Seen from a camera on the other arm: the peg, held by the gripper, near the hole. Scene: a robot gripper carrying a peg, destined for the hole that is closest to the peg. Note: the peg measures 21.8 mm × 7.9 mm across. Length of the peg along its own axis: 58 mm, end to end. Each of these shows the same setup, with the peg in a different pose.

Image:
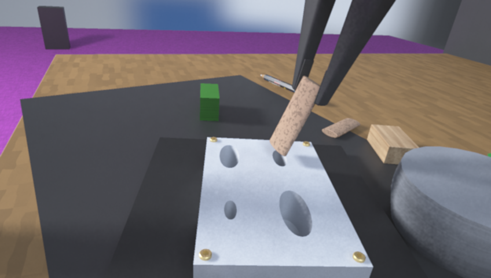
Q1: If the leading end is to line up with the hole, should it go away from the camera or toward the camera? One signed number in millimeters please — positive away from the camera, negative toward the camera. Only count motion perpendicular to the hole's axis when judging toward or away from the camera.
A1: 1
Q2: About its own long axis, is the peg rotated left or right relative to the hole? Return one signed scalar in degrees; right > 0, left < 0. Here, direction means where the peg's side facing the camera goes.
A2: 27
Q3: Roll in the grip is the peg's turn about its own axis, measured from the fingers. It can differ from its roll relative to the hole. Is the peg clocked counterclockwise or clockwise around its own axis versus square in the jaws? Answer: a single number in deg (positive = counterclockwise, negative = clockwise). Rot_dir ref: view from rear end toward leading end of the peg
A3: 0
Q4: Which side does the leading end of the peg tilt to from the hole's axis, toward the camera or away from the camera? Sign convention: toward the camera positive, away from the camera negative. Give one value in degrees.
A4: 6
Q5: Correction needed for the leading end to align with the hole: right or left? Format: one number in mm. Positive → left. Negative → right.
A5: -3
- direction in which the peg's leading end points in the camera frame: [-0.41, 0.83, 0.38]

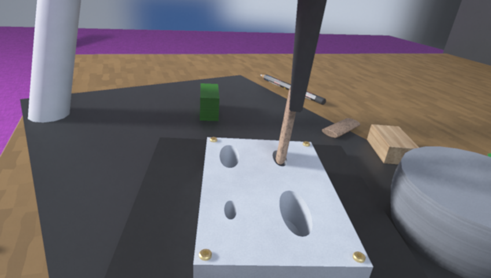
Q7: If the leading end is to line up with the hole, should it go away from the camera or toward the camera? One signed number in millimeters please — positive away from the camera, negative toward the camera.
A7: 0
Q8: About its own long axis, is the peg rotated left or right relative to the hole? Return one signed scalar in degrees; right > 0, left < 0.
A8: -15
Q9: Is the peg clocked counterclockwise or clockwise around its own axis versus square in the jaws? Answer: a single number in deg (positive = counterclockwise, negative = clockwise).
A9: -4
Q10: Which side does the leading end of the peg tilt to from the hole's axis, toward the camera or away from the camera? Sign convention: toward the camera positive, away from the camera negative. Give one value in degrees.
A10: -1
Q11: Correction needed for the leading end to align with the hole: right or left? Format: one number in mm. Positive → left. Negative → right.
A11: 1
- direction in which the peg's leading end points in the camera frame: [-0.12, 0.87, 0.48]

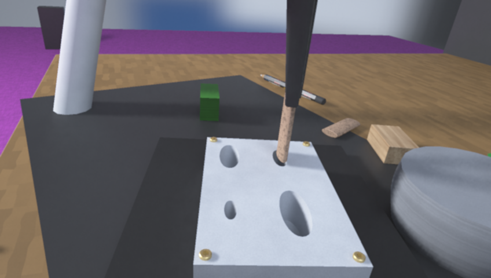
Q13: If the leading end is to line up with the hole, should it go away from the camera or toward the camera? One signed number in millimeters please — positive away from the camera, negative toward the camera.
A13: 0
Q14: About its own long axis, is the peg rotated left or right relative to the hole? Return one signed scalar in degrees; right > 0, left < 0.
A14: 0
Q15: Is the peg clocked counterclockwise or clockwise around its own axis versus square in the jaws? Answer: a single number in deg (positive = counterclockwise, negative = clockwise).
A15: 17
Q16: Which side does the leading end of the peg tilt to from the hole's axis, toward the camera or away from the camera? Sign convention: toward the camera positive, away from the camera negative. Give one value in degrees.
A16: 0
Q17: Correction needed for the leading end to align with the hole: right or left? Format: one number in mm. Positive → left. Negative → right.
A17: 1
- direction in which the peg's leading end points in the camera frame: [-0.08, 0.89, 0.46]

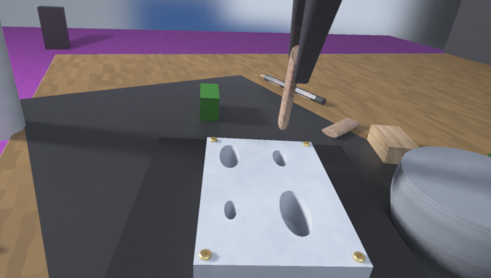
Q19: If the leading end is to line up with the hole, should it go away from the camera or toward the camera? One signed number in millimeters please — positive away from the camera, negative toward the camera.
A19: -4
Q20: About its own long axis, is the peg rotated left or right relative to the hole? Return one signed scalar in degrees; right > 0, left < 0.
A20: -12
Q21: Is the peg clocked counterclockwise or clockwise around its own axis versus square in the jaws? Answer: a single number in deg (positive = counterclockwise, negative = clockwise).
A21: -12
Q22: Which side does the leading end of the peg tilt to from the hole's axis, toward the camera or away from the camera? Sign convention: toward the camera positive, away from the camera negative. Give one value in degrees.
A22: -20
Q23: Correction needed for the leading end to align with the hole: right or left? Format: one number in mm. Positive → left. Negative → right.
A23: -1
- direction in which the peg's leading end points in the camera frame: [-0.06, 0.67, 0.74]

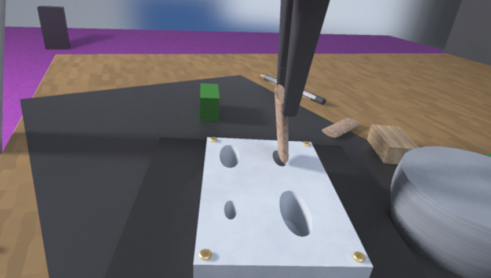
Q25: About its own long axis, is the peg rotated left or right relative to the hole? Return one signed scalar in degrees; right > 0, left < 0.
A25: 0
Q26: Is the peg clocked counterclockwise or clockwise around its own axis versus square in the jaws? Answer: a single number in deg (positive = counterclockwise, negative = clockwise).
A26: -2
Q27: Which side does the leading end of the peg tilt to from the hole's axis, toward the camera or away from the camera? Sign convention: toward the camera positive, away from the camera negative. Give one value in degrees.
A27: -19
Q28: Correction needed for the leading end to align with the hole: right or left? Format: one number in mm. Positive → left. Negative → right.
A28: 2
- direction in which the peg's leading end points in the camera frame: [0.11, 0.70, 0.70]

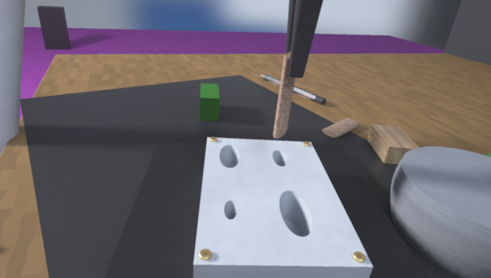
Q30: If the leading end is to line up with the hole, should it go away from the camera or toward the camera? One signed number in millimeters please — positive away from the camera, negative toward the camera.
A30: 8
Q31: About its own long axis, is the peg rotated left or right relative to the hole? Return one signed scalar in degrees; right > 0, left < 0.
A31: -27
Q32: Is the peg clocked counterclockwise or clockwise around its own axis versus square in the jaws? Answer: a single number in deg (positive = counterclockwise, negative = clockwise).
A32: -23
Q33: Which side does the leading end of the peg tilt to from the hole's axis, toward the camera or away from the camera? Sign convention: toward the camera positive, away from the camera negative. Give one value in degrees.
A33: -4
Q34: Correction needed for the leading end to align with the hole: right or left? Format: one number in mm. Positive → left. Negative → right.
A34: -3
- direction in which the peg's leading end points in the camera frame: [-0.08, 0.85, 0.52]

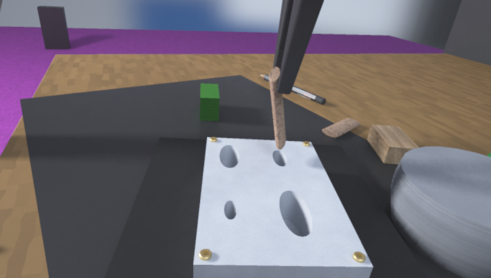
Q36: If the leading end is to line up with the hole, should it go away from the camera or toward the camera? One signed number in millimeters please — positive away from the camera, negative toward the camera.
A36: -2
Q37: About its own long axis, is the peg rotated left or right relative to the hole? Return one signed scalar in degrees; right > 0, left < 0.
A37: -12
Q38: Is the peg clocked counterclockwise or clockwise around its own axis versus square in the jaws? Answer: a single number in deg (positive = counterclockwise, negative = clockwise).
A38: -14
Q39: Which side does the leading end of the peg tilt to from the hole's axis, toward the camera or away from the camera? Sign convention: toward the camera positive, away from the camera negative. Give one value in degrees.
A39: -12
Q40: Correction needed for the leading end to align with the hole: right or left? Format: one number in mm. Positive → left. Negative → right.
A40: -1
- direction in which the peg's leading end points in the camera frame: [0.13, 0.79, 0.60]
